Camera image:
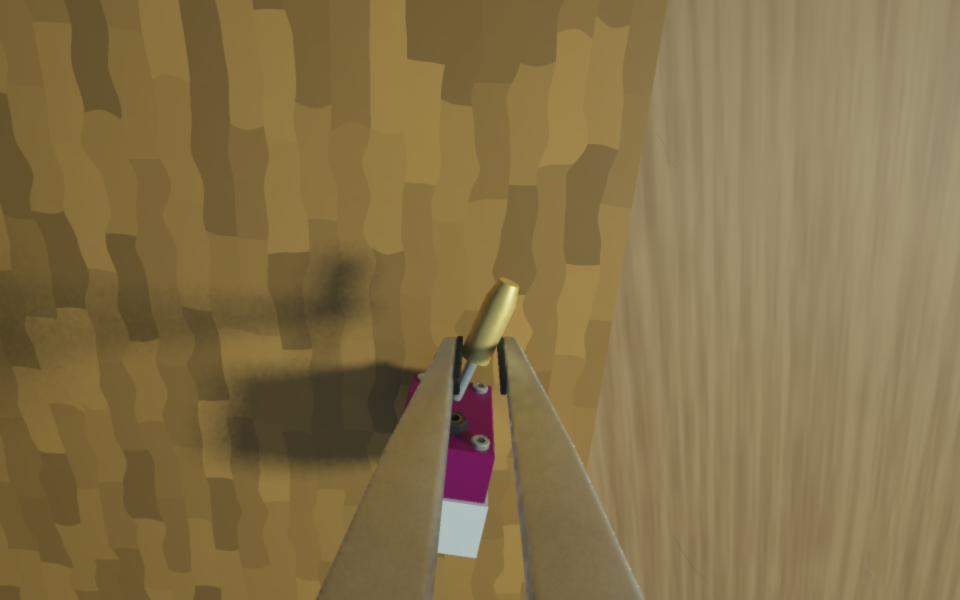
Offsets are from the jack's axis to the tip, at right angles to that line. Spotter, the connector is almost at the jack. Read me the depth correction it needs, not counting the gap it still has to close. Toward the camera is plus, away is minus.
+1 mm
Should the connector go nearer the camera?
Yes
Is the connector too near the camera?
No
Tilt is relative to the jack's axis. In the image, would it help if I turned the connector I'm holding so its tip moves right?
Yes
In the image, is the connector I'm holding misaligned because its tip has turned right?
No
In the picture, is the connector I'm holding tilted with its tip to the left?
Yes
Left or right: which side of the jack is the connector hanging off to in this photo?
left
